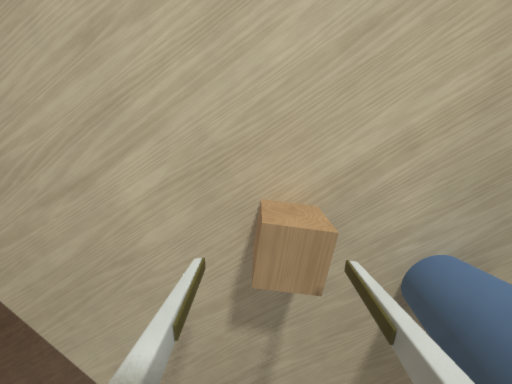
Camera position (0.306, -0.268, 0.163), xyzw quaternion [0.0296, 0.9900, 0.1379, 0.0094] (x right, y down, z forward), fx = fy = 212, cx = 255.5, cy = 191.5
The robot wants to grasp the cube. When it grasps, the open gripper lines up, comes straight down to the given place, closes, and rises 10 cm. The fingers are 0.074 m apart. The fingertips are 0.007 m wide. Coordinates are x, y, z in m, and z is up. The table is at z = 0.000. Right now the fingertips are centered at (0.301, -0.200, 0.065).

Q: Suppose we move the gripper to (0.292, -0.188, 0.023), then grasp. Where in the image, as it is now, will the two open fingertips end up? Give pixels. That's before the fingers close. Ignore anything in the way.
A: (233, 243) and (334, 244)

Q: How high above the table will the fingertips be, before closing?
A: 0.023 m

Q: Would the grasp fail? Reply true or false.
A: false
